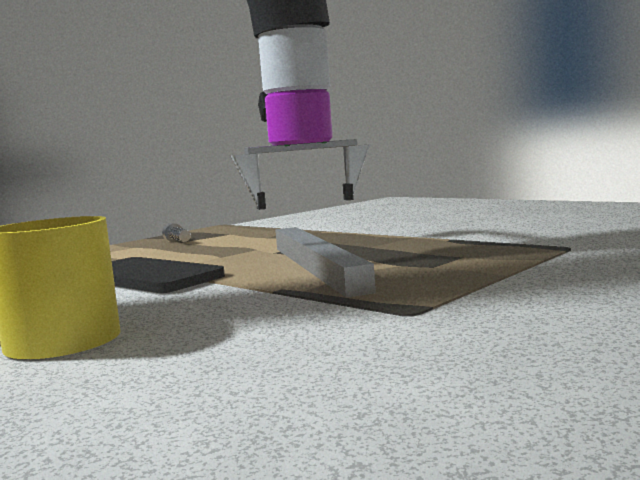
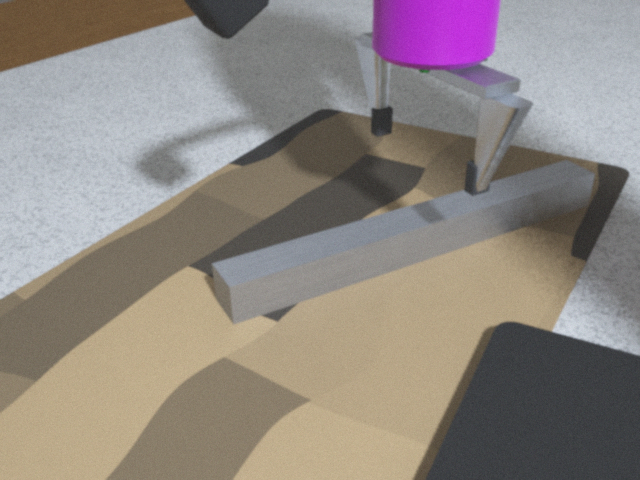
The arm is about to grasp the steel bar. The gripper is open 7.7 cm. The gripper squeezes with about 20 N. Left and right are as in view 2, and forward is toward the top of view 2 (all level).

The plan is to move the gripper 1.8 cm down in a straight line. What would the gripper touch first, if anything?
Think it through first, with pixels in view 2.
Path of the gripper's tip: (424, 159) to (422, 189)
Height above the table: 5.9 cm to 4.2 cm
Nothing is in the way.
Answer: Nothing
